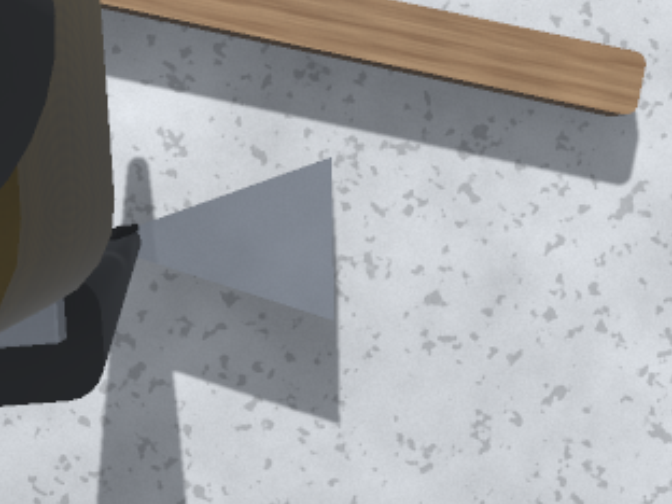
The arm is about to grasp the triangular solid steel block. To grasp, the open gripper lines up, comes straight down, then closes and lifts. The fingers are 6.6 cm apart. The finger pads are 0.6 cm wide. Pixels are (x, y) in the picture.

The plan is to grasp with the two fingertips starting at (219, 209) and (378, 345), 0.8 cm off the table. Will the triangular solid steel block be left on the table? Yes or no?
Yes
